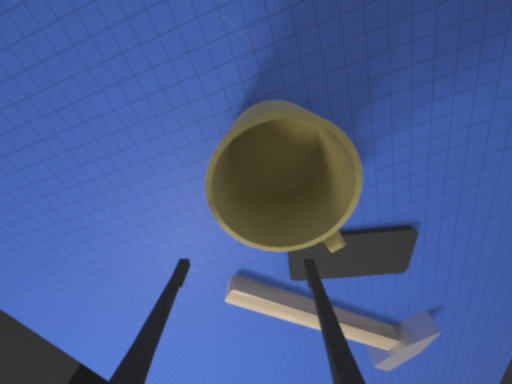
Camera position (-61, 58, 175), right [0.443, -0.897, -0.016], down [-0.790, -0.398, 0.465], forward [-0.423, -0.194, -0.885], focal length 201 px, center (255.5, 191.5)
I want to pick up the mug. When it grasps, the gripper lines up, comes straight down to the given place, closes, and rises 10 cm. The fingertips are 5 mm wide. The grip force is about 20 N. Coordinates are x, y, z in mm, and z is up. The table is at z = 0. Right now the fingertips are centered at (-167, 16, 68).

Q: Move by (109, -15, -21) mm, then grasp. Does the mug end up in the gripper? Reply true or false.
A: true

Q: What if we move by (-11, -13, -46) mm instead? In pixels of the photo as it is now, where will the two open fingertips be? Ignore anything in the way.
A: (213, 236) and (298, 236)

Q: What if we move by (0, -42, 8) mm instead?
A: (240, 288) and (353, 289)
